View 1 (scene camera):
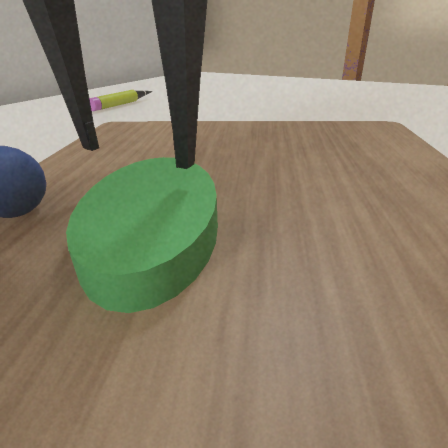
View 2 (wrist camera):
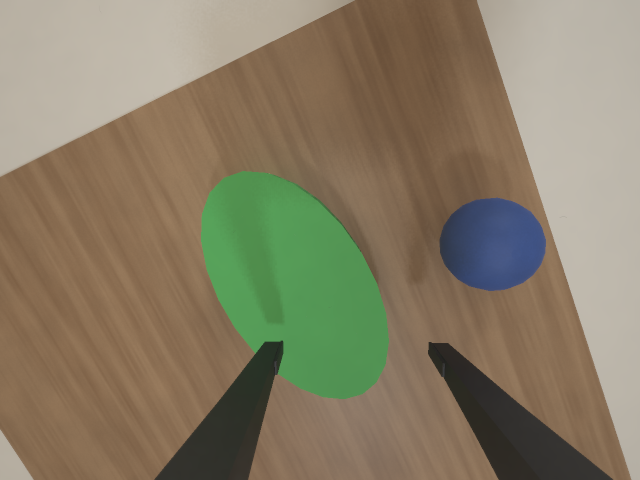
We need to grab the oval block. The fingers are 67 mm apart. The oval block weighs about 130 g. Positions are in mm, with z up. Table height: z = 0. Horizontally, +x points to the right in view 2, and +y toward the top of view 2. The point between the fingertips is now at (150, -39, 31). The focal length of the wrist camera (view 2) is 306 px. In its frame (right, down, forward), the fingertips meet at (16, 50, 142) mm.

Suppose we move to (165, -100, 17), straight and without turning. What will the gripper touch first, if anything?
Nothing

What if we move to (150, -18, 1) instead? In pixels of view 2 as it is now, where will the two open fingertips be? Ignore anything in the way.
(290, 283) and (412, 284)

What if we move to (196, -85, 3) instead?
(372, 397) and (490, 399)

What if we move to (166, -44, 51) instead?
(315, 383) and (483, 386)
